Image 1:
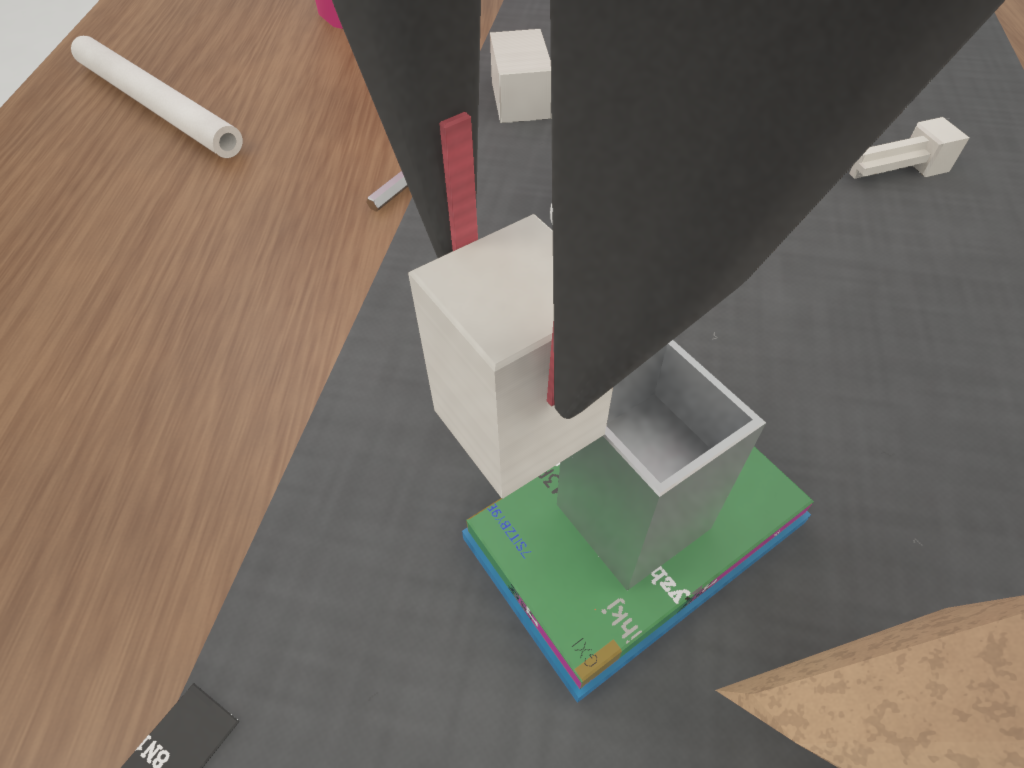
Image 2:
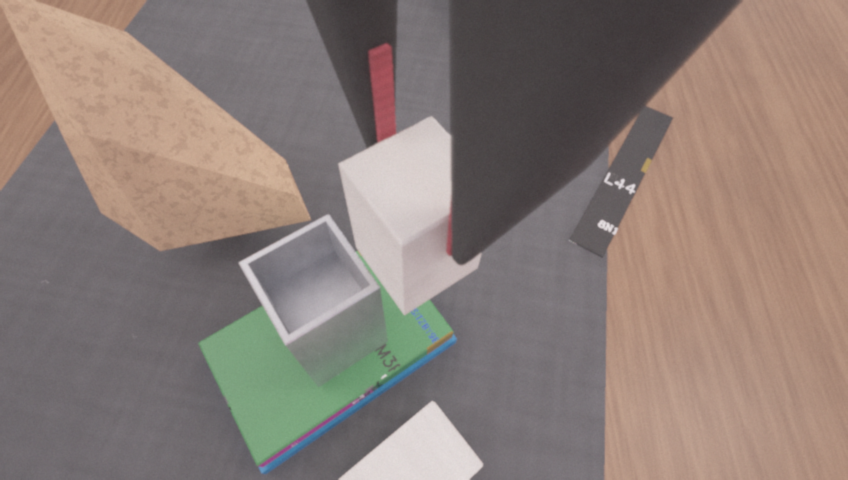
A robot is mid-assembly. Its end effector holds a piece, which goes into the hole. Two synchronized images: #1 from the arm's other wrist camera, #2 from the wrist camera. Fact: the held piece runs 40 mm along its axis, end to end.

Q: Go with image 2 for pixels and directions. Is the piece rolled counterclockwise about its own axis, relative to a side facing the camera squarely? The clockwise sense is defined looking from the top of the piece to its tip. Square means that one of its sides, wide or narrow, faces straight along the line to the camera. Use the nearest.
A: Yes

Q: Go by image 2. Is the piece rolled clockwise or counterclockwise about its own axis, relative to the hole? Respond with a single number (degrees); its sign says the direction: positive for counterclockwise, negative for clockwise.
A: 0

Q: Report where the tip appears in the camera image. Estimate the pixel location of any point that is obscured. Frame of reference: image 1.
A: x=518, y=423

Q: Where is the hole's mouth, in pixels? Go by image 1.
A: x=664, y=407

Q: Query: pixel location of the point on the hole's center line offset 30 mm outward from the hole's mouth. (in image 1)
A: x=693, y=308

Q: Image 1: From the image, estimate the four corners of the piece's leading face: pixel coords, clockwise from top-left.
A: x=439, y=412, x=531, y=361, x=599, y=435, x=503, y=496

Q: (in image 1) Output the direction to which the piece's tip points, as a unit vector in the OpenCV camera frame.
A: [0.02, 0.60, 0.80]

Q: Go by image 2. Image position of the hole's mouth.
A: x=308, y=274

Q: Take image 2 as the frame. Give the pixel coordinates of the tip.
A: x=416, y=258

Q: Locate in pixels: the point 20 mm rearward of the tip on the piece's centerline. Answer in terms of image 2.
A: x=417, y=222

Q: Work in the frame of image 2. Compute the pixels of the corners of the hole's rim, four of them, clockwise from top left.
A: x=247, y=263, x=325, y=220, x=370, y=285, x=288, y=335

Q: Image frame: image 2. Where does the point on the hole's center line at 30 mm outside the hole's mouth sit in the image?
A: x=283, y=219

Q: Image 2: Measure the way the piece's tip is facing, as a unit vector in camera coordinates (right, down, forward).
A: [-0.02, 0.49, 0.87]

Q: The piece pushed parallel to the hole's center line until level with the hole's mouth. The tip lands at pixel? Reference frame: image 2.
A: x=416, y=260

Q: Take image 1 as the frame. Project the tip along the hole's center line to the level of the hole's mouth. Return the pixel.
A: x=518, y=427

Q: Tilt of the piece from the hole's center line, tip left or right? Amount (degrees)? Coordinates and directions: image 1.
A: 0°

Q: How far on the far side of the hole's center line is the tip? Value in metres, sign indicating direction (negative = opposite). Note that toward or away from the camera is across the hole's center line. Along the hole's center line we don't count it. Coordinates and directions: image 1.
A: -0.010
